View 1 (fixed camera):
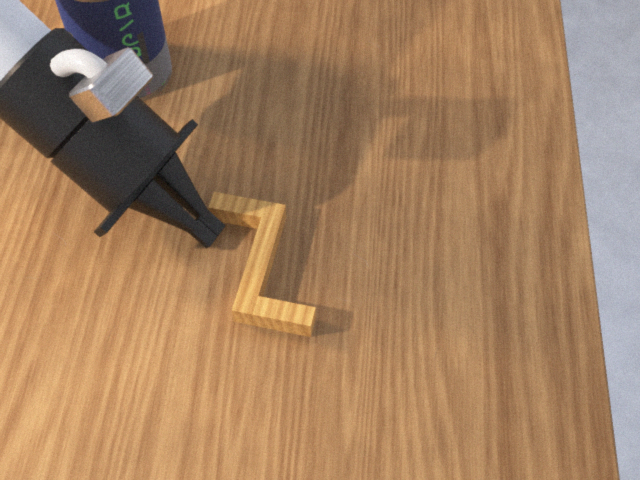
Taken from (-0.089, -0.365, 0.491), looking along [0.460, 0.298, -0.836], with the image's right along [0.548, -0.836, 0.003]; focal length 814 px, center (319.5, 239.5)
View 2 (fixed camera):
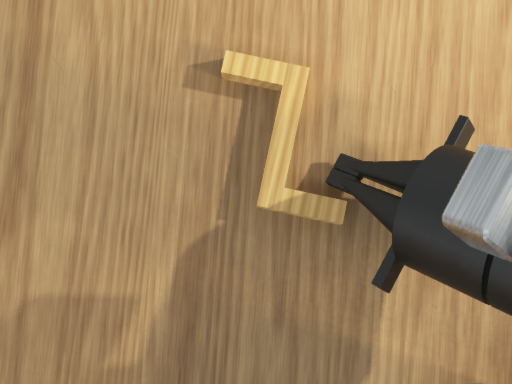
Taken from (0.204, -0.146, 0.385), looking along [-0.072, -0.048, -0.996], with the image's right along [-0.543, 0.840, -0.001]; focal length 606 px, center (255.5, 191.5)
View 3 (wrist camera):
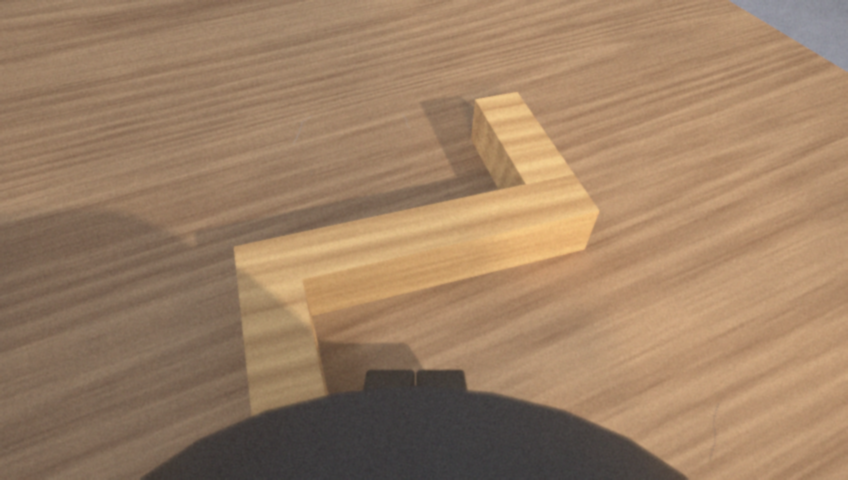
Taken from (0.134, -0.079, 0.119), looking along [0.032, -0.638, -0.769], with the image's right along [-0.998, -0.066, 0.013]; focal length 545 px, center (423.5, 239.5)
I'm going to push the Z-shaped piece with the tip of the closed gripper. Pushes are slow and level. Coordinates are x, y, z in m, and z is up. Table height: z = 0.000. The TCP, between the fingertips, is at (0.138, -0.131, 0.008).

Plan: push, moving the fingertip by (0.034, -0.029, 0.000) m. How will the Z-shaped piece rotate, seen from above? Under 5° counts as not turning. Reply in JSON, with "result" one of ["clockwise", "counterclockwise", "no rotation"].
{"result": "clockwise"}
